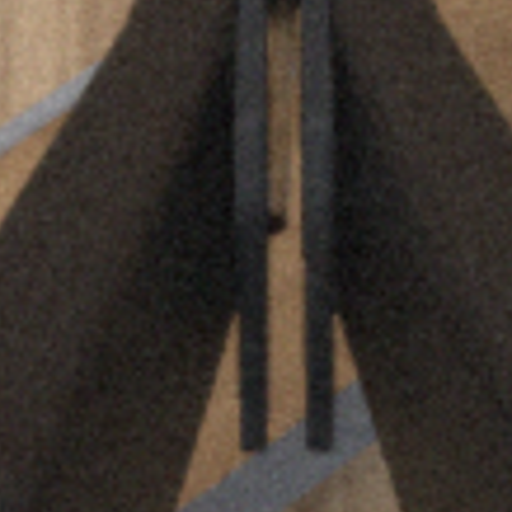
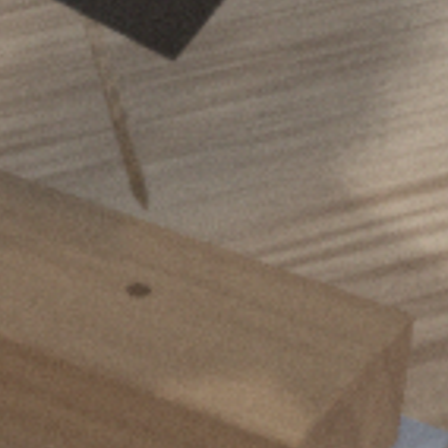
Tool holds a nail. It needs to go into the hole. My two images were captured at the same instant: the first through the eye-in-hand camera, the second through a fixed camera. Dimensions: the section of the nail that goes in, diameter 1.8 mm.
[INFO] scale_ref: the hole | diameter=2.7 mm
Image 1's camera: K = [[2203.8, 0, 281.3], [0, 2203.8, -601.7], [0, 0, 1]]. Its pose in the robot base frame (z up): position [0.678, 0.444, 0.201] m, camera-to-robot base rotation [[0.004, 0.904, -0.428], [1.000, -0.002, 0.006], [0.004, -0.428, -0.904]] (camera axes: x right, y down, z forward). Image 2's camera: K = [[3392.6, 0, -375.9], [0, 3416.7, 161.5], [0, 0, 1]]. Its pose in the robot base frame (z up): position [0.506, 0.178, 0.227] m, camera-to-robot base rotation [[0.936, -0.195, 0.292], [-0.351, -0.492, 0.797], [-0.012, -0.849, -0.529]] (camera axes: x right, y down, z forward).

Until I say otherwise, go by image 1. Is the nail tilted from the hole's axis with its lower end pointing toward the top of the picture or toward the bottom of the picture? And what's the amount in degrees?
down, 18.0°

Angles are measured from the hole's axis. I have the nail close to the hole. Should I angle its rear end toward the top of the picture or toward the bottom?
Bottom

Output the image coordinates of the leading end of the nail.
x=277, y=212

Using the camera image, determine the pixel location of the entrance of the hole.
x=272, y=218

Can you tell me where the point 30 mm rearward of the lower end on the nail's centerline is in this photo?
x=282, y=13

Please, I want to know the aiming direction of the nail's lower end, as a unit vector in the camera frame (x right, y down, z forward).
[-0.01, 0.69, 0.73]

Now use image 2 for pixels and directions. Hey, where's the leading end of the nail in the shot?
x=146, y=211

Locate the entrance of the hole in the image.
x=138, y=289

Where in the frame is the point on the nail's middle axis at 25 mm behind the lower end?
x=94, y=28

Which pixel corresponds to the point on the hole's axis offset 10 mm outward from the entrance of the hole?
x=144, y=211

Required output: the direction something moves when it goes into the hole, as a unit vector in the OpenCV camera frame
[0.01, 0.85, 0.53]

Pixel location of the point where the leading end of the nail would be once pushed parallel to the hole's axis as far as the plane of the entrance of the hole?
x=140, y=287

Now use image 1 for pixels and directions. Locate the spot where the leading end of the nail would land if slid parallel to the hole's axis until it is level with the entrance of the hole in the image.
x=277, y=224

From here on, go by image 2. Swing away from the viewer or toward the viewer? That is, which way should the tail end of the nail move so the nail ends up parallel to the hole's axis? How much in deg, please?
away, 8.9°

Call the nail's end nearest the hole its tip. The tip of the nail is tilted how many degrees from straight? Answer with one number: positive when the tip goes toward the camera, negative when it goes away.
-8.9°

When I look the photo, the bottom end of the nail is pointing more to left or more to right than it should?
right

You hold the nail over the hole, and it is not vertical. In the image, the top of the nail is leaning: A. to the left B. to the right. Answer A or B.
A
